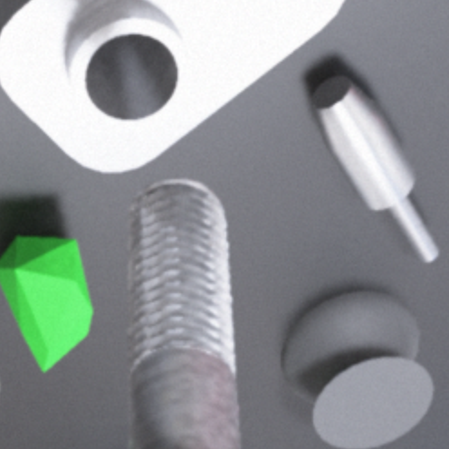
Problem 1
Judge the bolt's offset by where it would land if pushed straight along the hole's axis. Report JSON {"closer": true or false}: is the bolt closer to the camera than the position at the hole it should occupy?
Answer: {"closer": false}
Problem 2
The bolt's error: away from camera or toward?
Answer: Away from the camera.
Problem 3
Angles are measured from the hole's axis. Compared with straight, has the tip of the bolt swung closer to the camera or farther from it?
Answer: farther
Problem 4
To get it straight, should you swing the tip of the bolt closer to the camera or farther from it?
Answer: closer
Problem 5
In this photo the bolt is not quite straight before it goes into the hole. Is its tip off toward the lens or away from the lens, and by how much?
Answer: Away from the lens, 2°
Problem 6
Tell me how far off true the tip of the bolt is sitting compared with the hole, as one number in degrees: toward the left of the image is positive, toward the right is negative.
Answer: -10°
